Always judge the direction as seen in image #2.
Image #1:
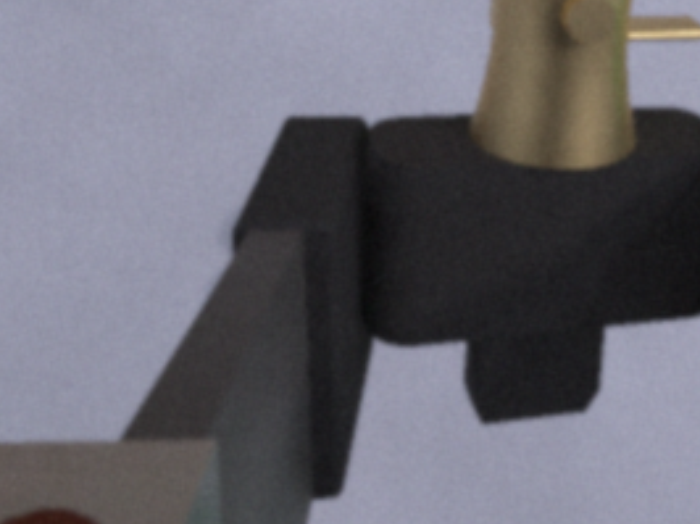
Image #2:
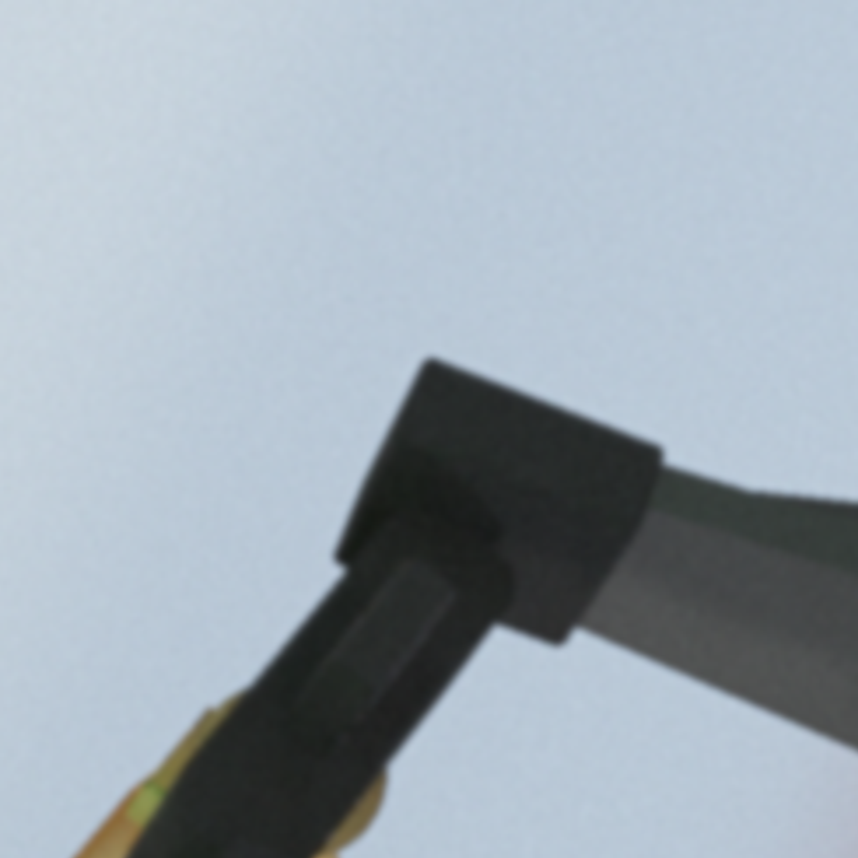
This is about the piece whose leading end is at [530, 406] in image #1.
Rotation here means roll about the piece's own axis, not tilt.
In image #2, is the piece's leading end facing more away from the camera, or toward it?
Toward
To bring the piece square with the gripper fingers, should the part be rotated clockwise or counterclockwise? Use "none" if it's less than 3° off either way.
Counterclockwise
